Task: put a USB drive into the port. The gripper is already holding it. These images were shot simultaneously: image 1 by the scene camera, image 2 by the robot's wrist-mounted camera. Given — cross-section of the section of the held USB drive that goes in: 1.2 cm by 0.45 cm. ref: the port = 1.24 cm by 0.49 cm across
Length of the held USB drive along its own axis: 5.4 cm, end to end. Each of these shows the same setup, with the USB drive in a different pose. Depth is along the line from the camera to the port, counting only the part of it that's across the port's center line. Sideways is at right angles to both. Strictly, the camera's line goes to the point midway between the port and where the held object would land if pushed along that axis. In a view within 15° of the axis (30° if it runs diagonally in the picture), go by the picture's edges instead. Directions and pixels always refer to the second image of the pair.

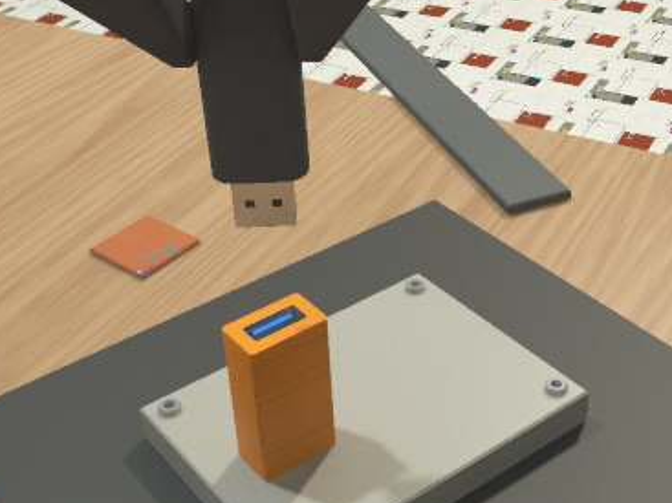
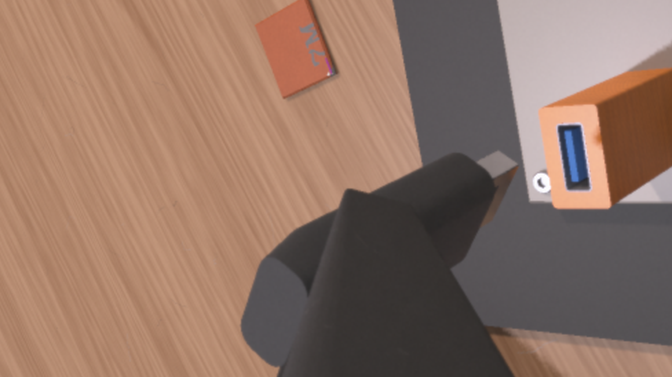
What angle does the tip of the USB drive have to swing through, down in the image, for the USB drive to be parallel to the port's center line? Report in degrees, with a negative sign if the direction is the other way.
2
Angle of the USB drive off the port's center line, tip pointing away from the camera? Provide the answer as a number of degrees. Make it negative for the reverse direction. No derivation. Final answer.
1
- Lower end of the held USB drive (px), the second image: (495, 185)
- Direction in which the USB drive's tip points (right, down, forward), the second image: [0.62, -0.27, 0.74]
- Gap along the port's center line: 24.0 mm

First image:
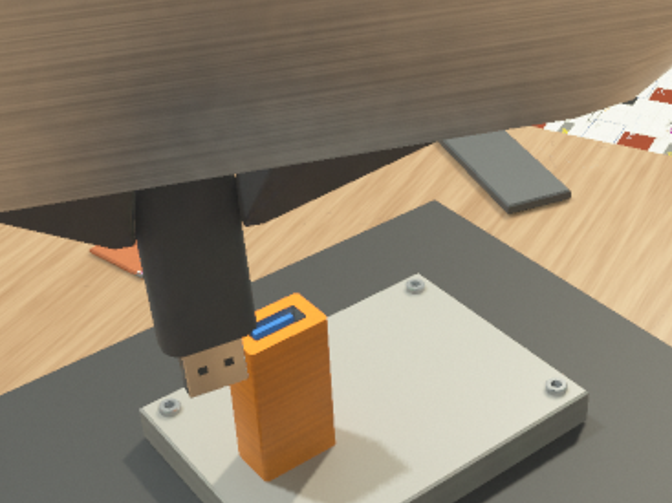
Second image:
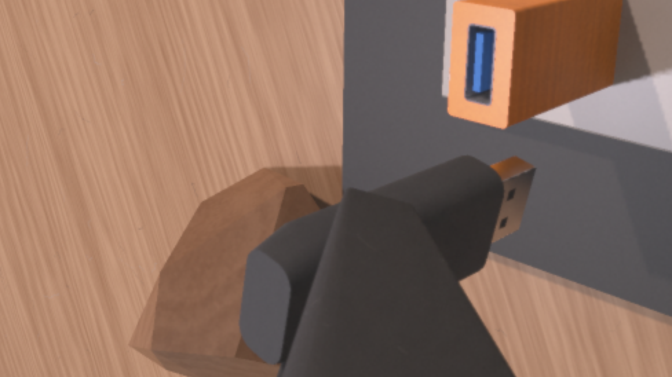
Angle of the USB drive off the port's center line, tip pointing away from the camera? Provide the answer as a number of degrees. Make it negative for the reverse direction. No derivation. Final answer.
-3
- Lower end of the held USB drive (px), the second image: (517, 192)
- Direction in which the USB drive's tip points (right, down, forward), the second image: [0.70, -0.24, 0.67]
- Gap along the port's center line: 0.3 mm

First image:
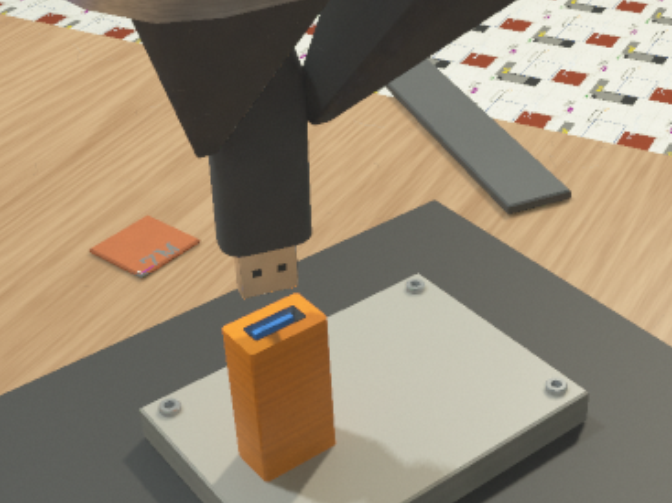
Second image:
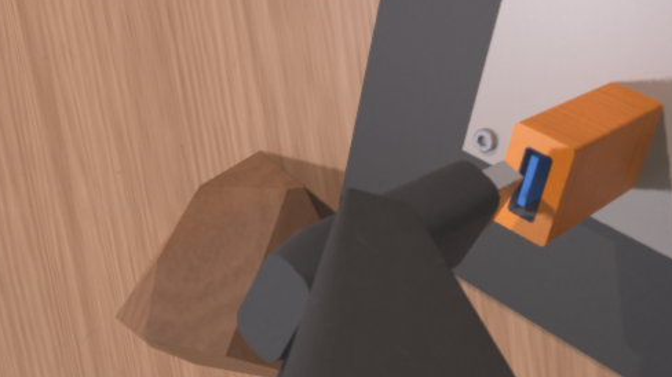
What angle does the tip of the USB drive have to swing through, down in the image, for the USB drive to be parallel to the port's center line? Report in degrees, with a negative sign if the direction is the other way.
0
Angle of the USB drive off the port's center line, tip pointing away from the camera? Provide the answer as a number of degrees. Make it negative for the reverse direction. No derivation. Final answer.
1
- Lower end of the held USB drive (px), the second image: (496, 194)
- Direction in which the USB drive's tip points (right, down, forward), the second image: [0.63, -0.23, 0.74]
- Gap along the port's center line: 8.3 mm
